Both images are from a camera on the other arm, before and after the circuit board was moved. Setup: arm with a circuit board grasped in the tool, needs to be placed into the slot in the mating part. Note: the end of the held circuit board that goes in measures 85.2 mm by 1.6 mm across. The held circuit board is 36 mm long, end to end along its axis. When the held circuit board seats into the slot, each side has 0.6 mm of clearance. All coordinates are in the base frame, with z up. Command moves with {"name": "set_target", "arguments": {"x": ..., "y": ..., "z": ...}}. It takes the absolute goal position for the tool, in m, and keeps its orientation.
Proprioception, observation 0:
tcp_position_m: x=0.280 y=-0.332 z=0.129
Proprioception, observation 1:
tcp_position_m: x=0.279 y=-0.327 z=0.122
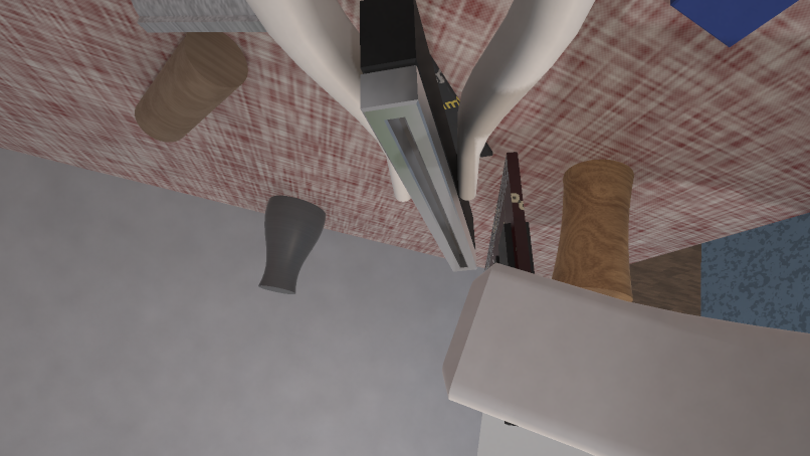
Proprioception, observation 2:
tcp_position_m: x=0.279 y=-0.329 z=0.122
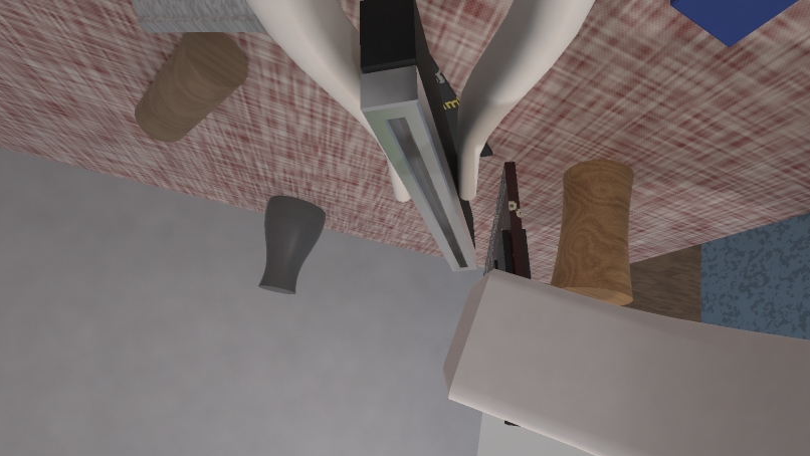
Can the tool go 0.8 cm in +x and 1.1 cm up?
{"name": "set_target", "arguments": {"x": 0.287, "y": -0.329, "z": 0.133}}

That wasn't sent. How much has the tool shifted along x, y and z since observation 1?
x=0.000 y=-0.002 z=0.000
